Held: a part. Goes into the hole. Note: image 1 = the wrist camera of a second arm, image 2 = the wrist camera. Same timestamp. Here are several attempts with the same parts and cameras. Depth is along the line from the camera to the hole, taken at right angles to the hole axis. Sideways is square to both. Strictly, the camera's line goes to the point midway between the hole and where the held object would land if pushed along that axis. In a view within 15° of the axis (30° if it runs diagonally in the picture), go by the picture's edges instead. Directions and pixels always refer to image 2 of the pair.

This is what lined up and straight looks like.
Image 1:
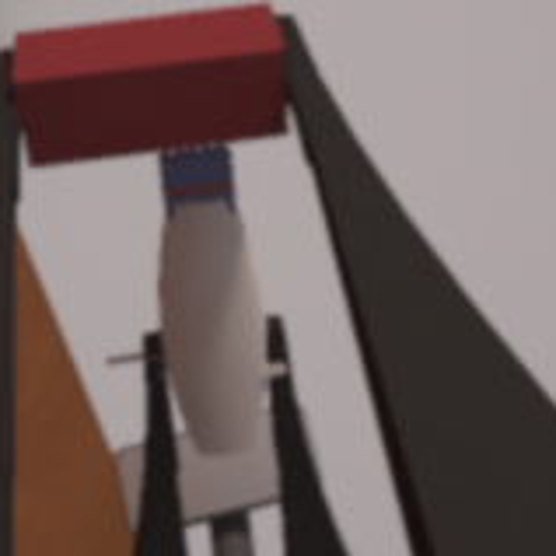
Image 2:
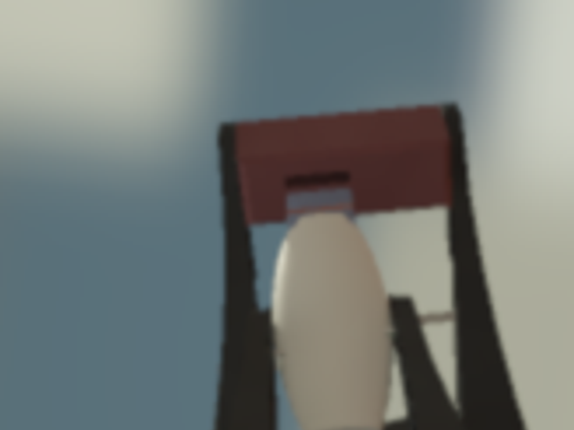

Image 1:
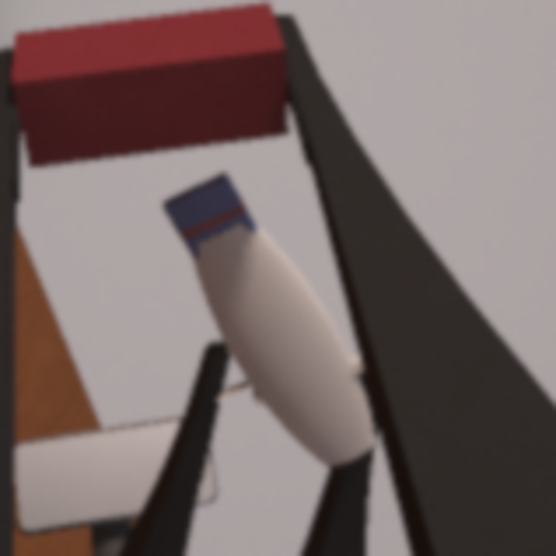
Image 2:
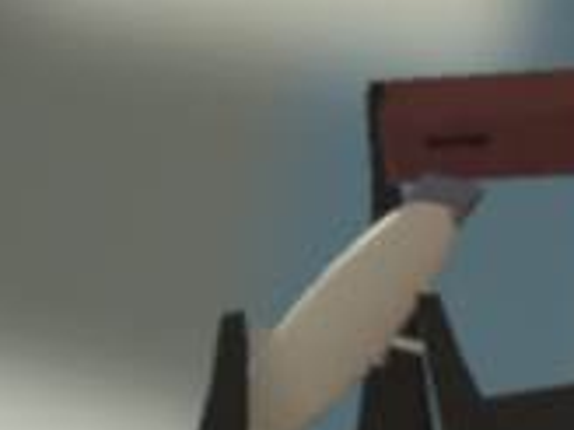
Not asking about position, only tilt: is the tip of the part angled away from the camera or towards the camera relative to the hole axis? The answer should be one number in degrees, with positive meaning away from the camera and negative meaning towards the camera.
-7
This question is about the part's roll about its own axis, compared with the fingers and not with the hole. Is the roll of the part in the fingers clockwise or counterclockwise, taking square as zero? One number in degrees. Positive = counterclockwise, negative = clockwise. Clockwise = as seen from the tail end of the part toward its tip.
4
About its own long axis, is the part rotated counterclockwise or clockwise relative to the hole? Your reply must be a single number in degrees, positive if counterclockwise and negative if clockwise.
-3
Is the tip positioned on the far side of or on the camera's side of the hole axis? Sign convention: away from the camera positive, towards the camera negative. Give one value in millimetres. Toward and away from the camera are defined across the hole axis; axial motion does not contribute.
1.2
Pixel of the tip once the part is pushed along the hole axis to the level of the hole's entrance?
(462, 147)
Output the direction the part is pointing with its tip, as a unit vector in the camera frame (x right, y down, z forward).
[0.44, -0.62, 0.64]
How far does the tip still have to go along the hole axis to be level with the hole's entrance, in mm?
12.7 mm

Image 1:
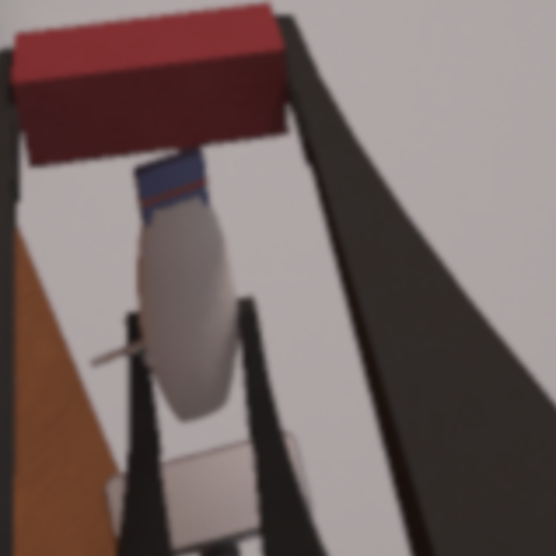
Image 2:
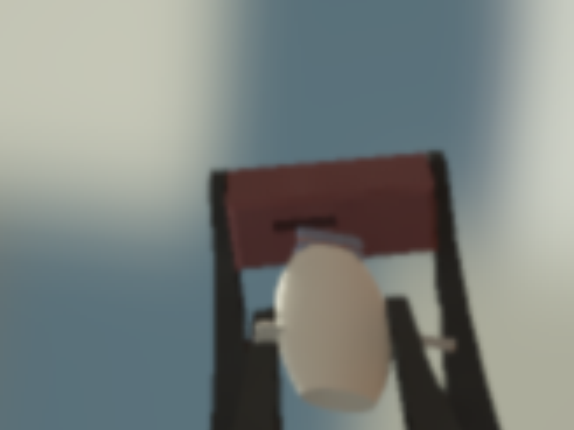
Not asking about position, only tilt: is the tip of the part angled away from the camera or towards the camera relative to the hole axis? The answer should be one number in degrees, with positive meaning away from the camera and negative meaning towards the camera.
9
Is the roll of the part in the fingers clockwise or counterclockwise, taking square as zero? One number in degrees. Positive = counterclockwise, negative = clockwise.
-16
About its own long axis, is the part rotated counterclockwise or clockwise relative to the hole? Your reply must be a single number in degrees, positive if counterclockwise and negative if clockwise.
-16
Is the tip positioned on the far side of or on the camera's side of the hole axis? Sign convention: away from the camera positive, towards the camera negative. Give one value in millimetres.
-0.4
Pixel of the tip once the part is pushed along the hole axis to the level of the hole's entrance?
(327, 220)
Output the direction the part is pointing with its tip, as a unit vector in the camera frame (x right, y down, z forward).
[-0.09, -0.42, 0.90]
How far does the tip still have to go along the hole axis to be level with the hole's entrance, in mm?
7.4 mm

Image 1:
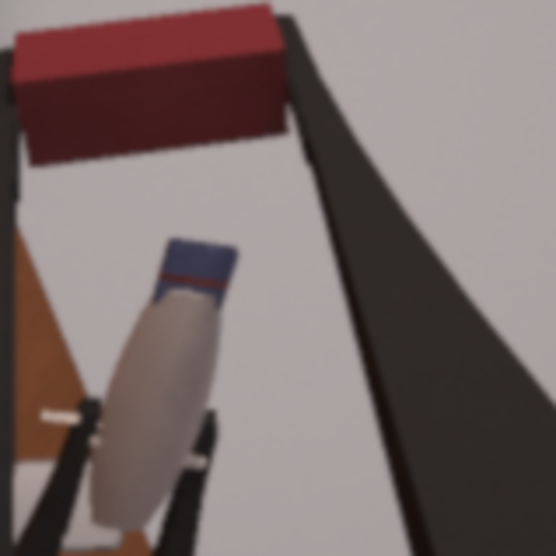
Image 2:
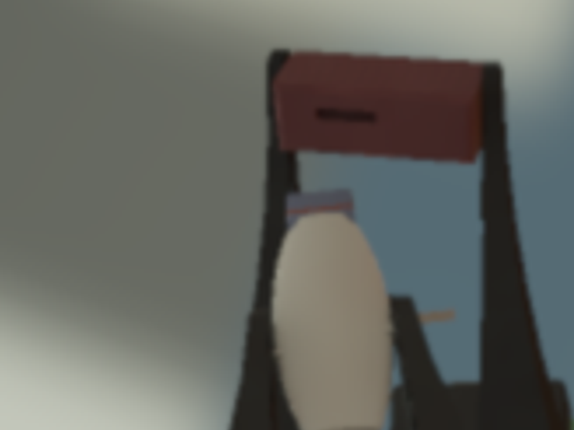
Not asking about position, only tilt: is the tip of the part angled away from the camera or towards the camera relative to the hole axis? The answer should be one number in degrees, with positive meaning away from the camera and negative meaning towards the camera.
10
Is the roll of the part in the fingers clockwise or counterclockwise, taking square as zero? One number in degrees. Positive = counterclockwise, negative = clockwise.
1
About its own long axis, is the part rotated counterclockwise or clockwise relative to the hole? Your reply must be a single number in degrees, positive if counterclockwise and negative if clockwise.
2
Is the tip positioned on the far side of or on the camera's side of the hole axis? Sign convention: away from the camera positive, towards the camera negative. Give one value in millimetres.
4.7
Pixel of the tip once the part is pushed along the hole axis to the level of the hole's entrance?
(348, 141)
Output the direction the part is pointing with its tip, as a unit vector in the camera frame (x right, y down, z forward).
[-0.12, -0.60, 0.79]
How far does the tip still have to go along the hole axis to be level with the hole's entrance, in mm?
21.1 mm

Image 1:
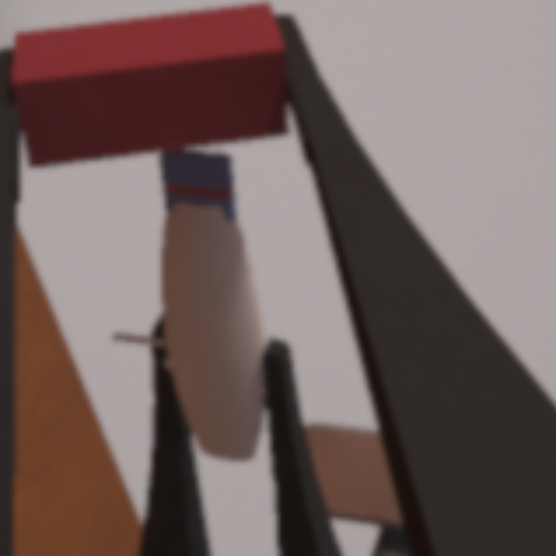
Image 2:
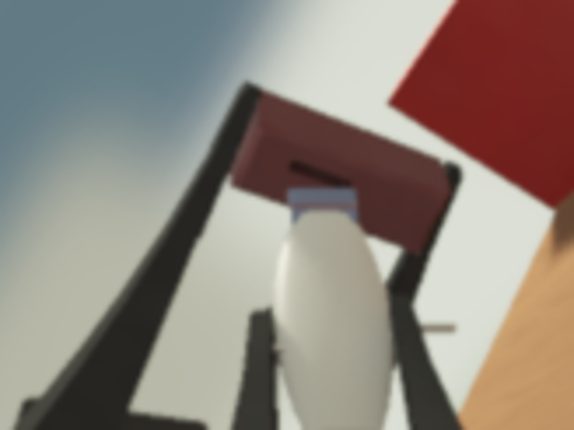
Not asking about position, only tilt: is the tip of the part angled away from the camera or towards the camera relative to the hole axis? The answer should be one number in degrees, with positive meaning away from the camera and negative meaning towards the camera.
-1
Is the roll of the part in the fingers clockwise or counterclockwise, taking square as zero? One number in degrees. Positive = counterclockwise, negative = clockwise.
-7
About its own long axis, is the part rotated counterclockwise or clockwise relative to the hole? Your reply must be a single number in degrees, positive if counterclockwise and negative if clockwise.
22
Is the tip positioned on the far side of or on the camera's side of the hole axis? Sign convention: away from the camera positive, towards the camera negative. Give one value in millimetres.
-0.1
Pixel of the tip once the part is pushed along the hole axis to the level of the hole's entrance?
(320, 175)
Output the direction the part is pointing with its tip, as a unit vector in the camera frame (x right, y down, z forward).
[-0.11, -0.61, 0.79]
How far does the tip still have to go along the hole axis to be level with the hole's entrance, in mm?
6.9 mm
